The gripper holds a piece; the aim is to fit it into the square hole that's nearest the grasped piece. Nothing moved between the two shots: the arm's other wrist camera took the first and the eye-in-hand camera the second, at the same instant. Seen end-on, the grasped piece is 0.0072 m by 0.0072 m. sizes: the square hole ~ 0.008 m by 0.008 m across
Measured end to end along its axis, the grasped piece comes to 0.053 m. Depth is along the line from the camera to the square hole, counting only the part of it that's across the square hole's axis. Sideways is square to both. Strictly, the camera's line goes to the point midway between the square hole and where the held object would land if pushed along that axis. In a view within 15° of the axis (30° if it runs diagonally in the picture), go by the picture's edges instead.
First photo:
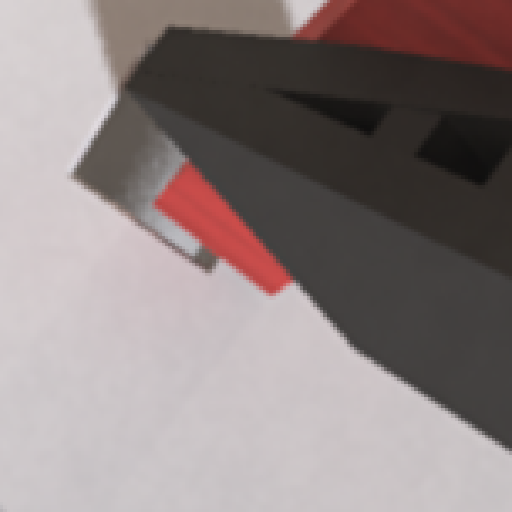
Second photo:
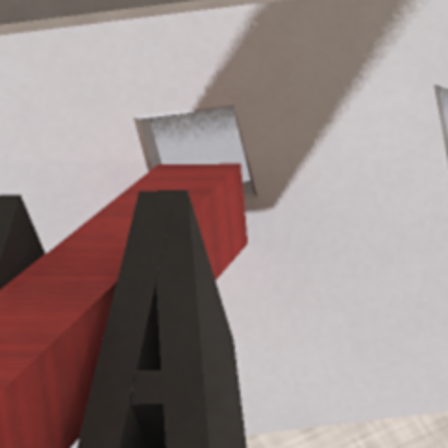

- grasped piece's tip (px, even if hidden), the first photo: (251, 196)
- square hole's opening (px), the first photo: (179, 153)
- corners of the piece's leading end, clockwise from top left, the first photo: (235, 108), (341, 188), (267, 287), (161, 205)
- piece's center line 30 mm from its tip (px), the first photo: (404, 63)
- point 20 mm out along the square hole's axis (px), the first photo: (340, 94)
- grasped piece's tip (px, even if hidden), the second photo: (204, 203)
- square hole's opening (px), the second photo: (196, 157)
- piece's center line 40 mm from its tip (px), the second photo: (34, 366)
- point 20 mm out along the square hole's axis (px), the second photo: (143, 262)
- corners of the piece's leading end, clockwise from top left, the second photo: (164, 167), (237, 166), (244, 238), (171, 238)
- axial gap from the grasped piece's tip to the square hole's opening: 0.9 mm
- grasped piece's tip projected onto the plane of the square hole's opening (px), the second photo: (206, 198)
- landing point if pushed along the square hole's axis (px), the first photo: (244, 198)
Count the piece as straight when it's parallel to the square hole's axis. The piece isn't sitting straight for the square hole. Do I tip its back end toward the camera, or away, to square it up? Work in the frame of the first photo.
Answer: Away
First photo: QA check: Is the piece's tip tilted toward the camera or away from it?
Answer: The tip is tilted 8° away from the camera.
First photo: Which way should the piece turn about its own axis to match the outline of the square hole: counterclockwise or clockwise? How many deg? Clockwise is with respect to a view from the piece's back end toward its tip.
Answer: counterclockwise, 6 deg
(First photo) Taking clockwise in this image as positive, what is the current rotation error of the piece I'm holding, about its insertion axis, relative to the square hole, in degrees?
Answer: +6°
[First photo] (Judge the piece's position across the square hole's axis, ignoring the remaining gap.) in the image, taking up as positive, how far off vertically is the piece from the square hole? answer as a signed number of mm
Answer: -3.1 mm
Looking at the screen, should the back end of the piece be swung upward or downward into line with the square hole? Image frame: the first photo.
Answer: downward
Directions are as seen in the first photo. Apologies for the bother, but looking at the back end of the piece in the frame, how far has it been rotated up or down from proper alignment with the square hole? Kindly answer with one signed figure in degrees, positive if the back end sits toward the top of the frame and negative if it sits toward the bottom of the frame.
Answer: +7°
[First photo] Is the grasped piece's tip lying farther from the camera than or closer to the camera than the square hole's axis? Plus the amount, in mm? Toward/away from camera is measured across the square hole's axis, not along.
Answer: farther, 2.4 mm
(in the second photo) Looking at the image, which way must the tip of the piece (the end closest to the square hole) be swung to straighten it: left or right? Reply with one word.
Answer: left
